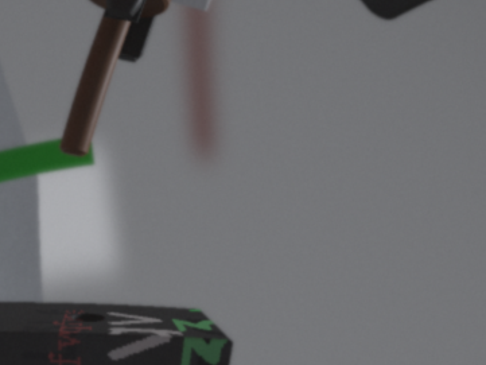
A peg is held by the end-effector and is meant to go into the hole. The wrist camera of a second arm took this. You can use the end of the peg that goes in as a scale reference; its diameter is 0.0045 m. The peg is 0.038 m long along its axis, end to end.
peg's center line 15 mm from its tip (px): [99, 67]
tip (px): [72, 154]
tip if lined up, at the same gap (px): [96, 153]
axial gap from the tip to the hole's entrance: 25.6 mm
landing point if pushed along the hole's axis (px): [65, 314]
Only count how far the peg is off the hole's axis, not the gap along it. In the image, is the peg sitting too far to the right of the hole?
No
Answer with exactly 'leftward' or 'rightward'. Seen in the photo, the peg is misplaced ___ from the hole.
leftward
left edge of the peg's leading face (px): [62, 152]
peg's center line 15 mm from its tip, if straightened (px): [79, 67]
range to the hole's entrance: 6.1 cm
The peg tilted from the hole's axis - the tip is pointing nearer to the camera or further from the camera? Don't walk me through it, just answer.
further
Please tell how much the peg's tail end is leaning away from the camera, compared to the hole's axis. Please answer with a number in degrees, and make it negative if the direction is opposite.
-3.6
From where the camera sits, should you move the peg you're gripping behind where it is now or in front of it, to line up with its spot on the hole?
In front
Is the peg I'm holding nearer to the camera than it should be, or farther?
It's farther than it should be.
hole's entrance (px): [88, 317]
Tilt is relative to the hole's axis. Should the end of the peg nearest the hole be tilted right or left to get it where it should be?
right
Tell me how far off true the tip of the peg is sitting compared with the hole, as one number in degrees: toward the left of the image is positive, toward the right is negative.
11.4°
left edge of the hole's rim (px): [71, 317]
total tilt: 11.9°
